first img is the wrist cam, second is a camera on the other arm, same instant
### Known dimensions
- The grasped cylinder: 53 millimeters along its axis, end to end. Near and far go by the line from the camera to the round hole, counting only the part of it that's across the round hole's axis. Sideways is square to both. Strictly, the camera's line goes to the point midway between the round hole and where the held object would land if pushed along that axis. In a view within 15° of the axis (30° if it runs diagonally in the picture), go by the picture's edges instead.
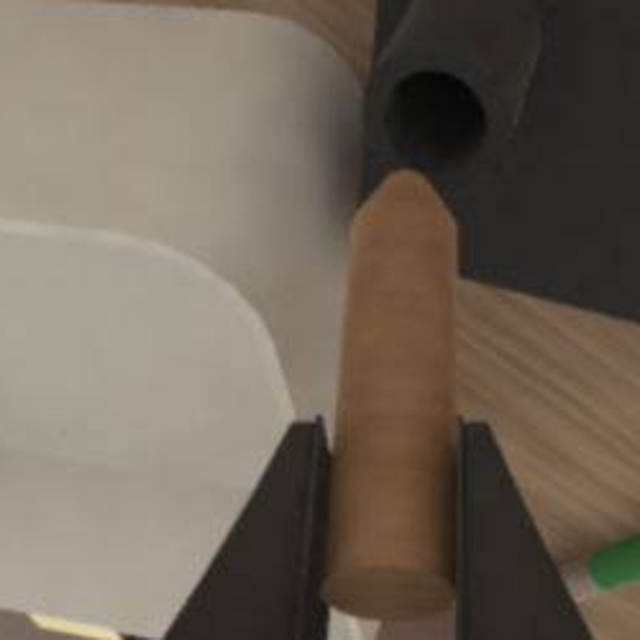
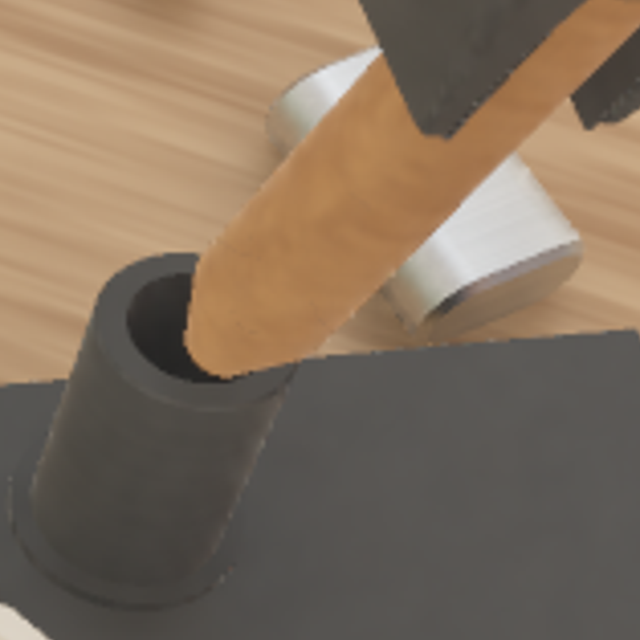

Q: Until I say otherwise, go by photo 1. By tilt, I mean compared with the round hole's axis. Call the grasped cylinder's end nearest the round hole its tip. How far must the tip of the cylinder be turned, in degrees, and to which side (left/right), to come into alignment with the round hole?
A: 14 degrees, right

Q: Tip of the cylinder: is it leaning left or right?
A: Left.

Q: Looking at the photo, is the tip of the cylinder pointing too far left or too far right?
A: It's pointing too far left.

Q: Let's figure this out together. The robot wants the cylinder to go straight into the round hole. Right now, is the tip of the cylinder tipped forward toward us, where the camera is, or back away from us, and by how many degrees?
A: Forward toward us, 5 degrees.

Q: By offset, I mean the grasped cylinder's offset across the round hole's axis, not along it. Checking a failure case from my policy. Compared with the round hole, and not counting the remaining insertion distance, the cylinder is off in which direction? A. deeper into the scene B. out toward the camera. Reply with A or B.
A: A
